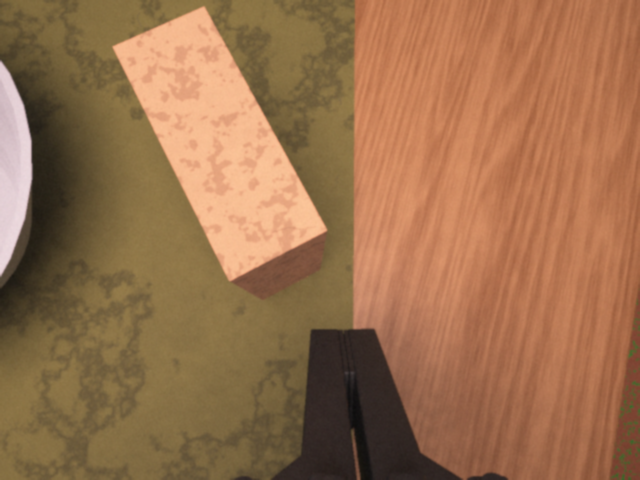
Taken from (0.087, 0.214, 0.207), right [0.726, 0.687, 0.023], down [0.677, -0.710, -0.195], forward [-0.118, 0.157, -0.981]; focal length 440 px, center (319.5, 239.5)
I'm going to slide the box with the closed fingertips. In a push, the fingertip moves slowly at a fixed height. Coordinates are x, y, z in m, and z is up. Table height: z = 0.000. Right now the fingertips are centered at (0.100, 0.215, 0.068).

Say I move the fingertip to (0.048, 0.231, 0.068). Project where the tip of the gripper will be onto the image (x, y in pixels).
(259, 208)

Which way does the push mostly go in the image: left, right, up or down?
up

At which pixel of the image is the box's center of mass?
(239, 182)

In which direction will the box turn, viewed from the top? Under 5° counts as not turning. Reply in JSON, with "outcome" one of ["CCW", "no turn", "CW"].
{"outcome": "no turn"}

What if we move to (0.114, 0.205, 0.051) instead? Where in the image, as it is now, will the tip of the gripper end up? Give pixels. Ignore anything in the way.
(350, 404)

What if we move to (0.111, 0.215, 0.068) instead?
(370, 381)

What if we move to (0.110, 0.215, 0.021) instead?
(351, 364)

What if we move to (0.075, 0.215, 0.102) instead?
(277, 290)

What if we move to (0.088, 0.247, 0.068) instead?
(381, 254)

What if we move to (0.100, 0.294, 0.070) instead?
(504, 176)

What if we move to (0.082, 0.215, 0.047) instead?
(301, 318)

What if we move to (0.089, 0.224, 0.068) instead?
(336, 310)
